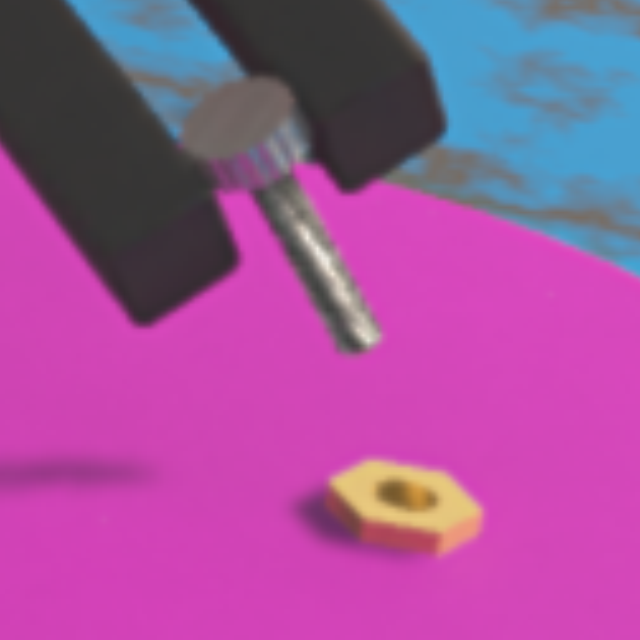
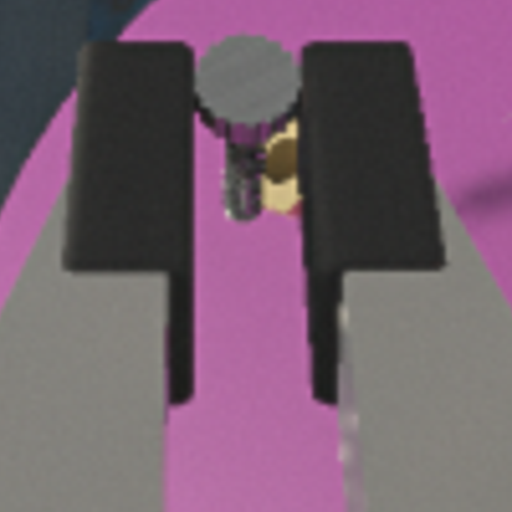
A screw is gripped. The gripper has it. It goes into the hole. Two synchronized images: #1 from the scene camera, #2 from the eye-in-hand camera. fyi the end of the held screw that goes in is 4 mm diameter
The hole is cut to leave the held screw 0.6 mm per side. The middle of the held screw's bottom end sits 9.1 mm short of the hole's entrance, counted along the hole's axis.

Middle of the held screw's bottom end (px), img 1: (359, 340)
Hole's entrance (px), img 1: (405, 495)
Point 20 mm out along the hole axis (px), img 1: (443, 268)
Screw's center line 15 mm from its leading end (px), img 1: (285, 206)
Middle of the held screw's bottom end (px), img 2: (243, 206)
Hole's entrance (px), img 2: (283, 160)
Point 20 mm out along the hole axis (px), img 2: (170, 83)
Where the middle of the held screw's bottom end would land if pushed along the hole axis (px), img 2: (293, 237)
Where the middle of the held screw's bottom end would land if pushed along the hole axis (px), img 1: (343, 441)

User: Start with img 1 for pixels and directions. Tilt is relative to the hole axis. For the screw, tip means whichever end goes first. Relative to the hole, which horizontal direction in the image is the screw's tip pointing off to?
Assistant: Right

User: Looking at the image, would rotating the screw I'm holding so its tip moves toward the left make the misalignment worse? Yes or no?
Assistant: No

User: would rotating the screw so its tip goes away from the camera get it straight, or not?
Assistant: no

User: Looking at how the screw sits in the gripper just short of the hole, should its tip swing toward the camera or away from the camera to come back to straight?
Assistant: Its tip should swing 20° toward the camera.

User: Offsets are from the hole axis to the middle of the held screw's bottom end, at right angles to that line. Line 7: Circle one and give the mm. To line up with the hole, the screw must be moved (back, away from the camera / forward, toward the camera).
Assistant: Forward, toward the camera, 7 mm

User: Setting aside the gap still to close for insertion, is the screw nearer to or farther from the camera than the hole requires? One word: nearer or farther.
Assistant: farther

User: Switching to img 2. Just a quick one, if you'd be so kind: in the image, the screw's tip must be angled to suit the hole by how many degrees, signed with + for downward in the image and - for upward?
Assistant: -24°

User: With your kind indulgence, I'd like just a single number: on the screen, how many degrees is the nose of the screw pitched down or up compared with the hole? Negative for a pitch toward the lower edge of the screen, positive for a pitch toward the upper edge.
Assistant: -24°
